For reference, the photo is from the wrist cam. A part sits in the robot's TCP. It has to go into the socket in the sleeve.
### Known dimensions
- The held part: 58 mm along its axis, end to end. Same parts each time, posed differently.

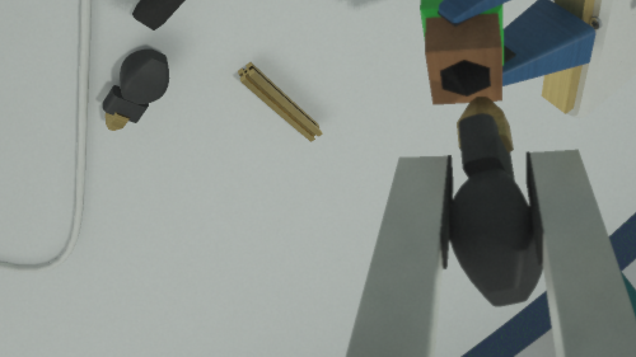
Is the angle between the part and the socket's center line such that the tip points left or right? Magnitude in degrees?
3.2° left
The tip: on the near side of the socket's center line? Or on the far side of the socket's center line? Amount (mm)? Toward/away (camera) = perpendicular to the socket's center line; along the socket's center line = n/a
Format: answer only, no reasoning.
4.4 mm to the far side

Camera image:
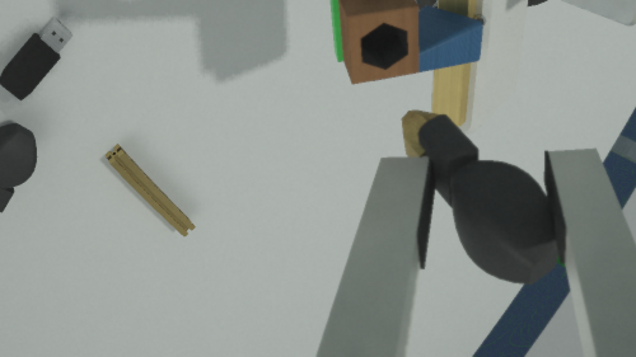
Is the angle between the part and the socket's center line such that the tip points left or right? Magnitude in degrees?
11.9° left
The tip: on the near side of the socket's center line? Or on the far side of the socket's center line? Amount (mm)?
14.2 mm to the far side

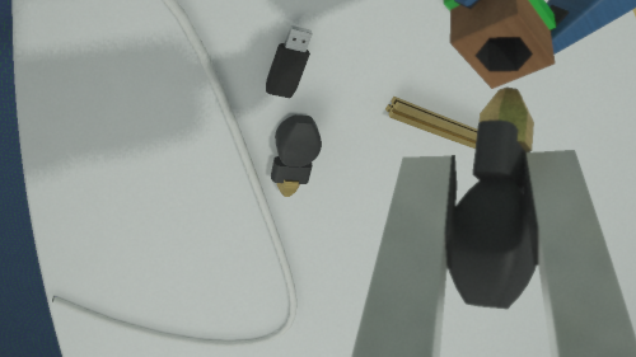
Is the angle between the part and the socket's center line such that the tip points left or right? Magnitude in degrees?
8.8° right
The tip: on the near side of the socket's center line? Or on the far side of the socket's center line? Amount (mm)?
5.3 mm to the far side
